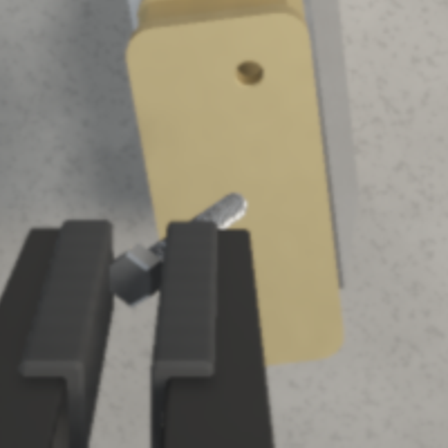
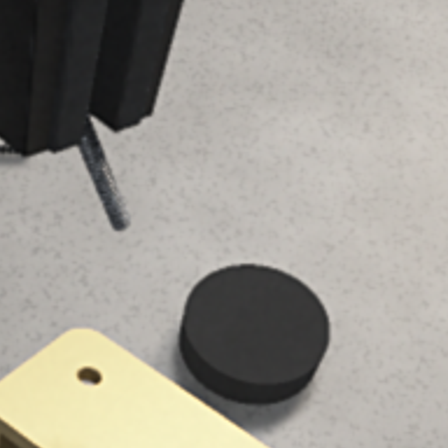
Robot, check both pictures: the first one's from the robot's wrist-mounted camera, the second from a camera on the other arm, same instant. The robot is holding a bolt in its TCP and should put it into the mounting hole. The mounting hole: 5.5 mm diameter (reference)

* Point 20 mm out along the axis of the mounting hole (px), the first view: [250, 124]
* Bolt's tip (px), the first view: [236, 204]
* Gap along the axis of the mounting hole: 43.7 mm
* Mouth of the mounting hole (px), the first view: [249, 74]
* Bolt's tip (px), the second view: [121, 224]
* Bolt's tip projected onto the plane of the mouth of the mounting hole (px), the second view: [82, 381]
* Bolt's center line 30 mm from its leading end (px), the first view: [134, 276]
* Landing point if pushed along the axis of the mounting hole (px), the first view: [236, 75]
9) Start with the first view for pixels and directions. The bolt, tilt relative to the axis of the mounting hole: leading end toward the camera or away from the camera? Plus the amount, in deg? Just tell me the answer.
Away, 17°
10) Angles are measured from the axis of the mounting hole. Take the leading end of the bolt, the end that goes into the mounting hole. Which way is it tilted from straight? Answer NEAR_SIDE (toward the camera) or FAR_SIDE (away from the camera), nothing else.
FAR_SIDE
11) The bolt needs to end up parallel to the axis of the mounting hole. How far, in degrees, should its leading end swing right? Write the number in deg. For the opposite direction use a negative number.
-25
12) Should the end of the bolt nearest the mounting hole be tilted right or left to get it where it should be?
left
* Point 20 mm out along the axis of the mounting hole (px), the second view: [106, 311]
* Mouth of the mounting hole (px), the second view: [89, 376]
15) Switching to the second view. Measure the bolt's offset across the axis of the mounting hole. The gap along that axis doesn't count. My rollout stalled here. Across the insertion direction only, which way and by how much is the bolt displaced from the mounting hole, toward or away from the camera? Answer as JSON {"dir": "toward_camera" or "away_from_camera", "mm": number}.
{"dir": "toward_camera", "mm": 2.3}
